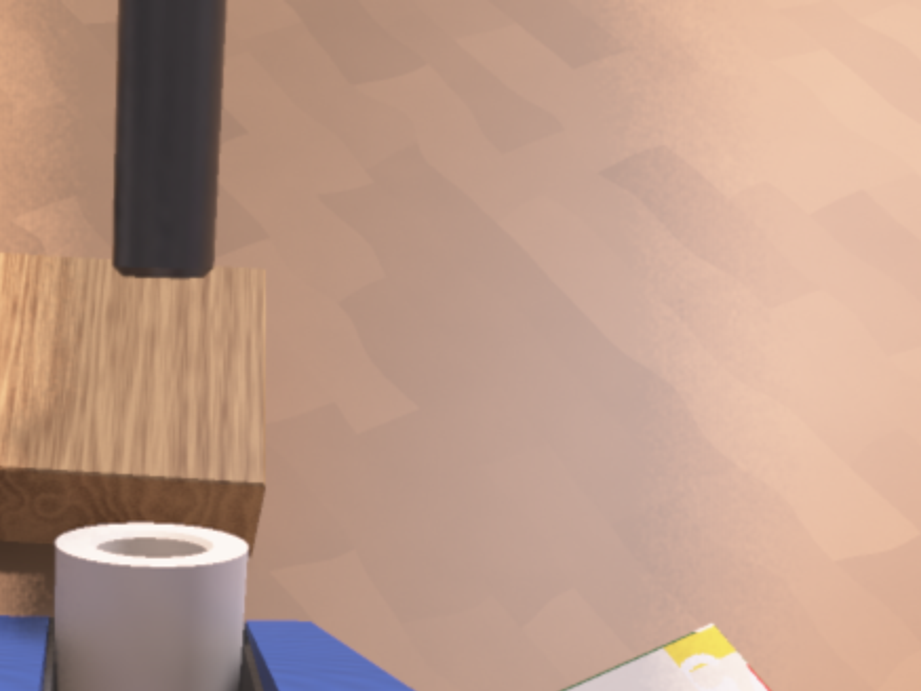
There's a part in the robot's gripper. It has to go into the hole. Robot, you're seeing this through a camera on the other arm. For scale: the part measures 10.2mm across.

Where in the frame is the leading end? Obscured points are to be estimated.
[162, 276]
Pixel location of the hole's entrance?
[151, 543]
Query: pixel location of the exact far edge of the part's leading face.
[162, 275]
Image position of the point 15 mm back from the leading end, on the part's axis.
[168, 111]
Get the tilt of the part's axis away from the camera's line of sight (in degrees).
88
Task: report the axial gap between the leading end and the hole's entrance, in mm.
24
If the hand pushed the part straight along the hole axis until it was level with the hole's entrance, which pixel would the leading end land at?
[154, 510]
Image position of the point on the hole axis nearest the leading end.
[160, 283]
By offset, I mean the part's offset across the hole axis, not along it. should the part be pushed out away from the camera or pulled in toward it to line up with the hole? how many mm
pulled in toward the camera, 16 mm
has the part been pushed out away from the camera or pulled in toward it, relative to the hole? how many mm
pushed out away from the camera, 16 mm
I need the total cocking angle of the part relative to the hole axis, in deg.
0
